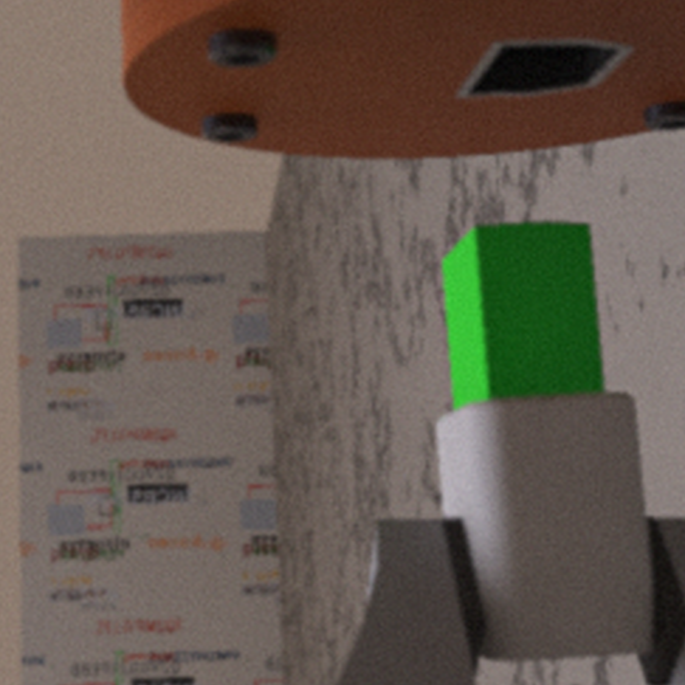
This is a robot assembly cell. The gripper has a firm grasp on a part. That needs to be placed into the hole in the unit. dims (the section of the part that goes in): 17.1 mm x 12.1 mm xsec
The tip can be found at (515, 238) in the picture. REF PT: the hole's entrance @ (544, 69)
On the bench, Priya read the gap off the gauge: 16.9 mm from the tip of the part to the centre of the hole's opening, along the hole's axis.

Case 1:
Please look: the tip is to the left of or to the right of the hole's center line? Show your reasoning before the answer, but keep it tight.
Tip at (515, 238), hole at (544, 69)
Gap along the axis ≈ 16.9 mm
Pushed straight in, it lands at (508, 77)
Its miss has a component of 36.1 px left
Scale that way ≈ 10.02 px/mm
Offset = 36.1 / 10.02 = 3.6 mm
Answer: left
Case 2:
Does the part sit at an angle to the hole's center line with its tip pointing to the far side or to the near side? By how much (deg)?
1° to the far side
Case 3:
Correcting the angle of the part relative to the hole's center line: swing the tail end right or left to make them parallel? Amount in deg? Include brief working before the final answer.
Tip at (515, 238)
30 mm back along its center line: (540, 529)
If it were straight, that would be at (528, 530)
The difference has a component of 12.2 px right
At about 10.13 px/mm, that's 12.2 / 10.13 = 1.2 mm
Its tail end leans asin(1.2 / 30) = 2° that way, so its tip points left
Answer: 2° left
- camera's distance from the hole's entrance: 15.9 cm
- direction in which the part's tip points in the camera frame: [-0.06, -0.99, 0.09]
